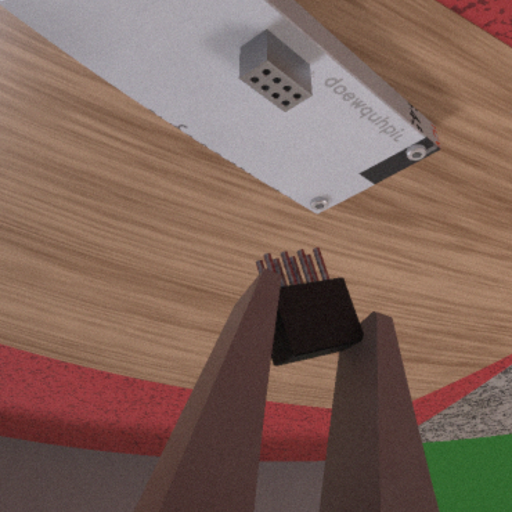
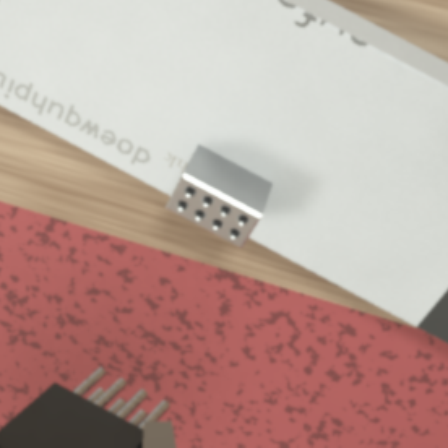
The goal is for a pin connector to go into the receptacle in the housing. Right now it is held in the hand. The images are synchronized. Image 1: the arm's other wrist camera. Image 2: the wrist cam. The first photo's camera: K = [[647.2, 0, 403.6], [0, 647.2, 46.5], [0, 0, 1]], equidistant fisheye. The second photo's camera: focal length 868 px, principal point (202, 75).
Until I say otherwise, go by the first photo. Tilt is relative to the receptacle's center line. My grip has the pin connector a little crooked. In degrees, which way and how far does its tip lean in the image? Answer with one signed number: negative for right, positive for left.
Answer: 13°
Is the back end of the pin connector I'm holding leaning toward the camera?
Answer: No.
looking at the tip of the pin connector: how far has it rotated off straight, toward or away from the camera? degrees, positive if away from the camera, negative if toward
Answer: -13°
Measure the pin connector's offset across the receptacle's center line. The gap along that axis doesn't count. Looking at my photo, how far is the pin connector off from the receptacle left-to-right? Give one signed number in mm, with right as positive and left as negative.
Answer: +1 mm
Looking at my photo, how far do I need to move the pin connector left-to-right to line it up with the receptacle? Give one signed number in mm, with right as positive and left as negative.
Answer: -1 mm
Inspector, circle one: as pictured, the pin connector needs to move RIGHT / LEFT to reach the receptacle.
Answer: Left
